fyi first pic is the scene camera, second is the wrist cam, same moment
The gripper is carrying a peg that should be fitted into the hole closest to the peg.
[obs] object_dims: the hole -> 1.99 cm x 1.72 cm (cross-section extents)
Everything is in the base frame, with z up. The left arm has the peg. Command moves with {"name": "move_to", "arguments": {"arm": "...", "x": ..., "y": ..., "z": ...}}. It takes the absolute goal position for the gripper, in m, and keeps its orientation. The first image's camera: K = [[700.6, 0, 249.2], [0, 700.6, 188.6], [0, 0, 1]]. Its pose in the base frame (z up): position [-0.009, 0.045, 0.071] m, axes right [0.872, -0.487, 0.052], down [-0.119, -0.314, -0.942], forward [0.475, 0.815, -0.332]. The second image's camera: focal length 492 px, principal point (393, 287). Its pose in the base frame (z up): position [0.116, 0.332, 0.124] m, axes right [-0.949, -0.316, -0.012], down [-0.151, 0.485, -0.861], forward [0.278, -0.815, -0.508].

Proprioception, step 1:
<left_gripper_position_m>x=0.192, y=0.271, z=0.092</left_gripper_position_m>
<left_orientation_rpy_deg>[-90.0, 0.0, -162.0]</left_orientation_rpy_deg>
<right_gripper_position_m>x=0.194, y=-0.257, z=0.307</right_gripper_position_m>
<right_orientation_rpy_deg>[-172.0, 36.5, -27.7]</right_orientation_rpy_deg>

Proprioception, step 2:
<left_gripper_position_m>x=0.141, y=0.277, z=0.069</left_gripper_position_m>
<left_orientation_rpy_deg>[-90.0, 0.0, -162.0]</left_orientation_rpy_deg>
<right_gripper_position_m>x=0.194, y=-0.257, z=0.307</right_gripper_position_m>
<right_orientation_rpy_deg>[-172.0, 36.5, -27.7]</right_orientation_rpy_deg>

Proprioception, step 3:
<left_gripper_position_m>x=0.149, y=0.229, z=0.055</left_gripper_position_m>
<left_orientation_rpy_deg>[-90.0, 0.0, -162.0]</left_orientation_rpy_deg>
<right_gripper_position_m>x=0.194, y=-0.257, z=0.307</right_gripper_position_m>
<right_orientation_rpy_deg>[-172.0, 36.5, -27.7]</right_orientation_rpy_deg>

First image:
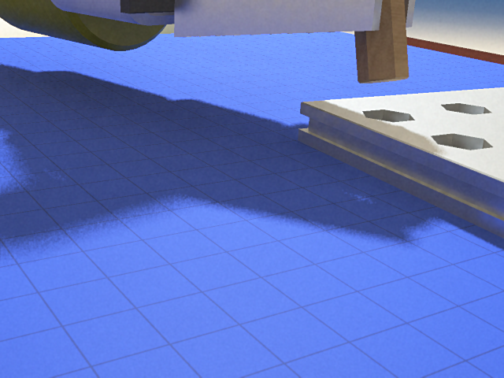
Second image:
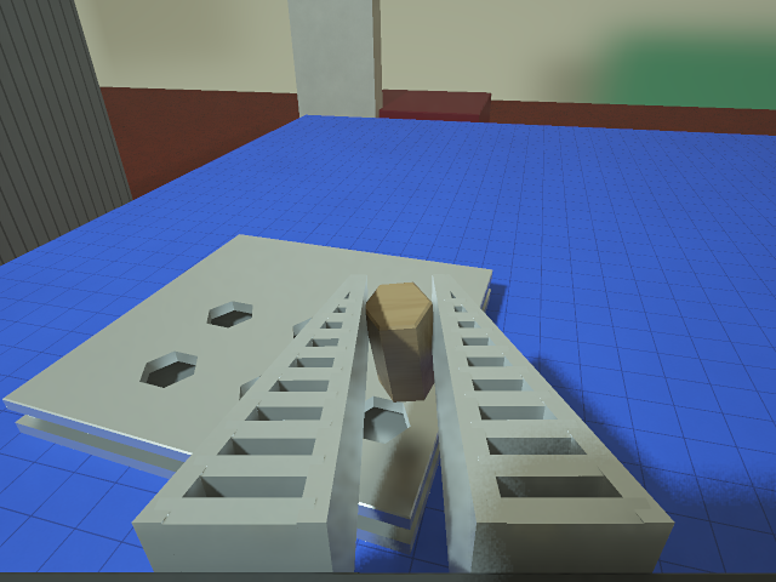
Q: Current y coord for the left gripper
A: 0.229
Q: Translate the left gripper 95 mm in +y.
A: {"name": "move_to", "arguments": {"arm": "left", "x": 0.149, "y": 0.324, "z": 0.055}}
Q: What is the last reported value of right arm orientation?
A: [-172.0, 36.5, -27.7]
